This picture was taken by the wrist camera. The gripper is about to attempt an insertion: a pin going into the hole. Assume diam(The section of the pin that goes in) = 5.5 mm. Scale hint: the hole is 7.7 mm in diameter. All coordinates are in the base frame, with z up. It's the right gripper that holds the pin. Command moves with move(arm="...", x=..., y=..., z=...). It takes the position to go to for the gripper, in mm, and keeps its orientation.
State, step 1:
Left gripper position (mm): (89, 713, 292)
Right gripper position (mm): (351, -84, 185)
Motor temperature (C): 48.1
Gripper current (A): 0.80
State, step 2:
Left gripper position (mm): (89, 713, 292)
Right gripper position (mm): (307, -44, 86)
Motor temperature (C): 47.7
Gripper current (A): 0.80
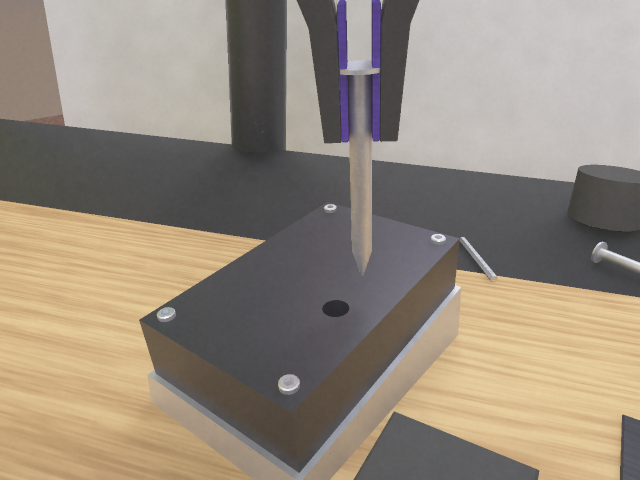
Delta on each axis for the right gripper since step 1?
(-44, 40, -99)
